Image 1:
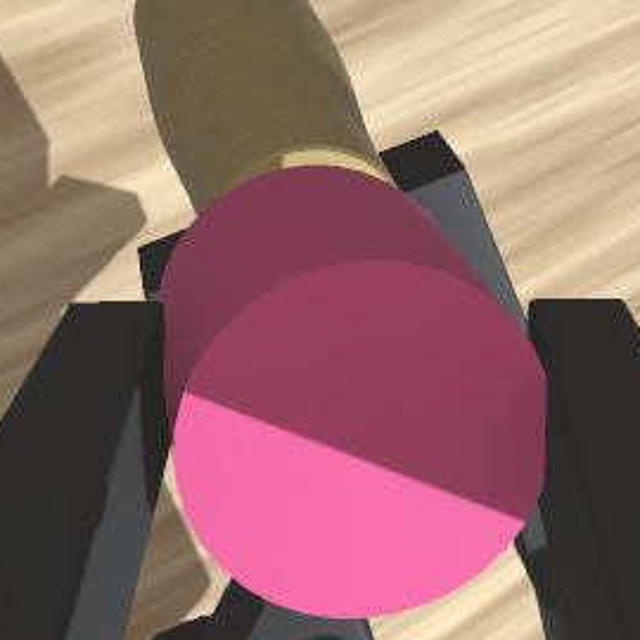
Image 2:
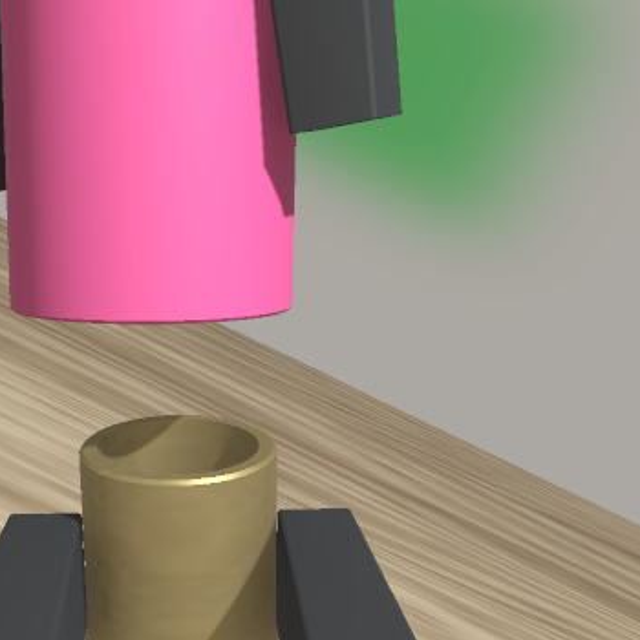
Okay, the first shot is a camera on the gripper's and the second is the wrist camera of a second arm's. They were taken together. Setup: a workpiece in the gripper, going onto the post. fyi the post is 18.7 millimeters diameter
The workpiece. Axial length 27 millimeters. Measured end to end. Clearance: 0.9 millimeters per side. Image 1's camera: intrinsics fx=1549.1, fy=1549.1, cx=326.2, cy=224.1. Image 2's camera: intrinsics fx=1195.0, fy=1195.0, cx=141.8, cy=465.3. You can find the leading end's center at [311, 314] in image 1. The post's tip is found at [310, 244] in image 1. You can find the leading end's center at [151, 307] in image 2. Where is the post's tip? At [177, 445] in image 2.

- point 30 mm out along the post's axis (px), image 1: [376, 406]
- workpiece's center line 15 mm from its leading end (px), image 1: [339, 380]
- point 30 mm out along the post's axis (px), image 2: [170, 114]
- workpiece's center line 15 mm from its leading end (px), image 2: [150, 135]
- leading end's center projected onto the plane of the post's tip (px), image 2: [154, 444]
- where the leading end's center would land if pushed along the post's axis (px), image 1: [287, 250]
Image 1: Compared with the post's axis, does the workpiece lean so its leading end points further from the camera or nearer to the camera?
further
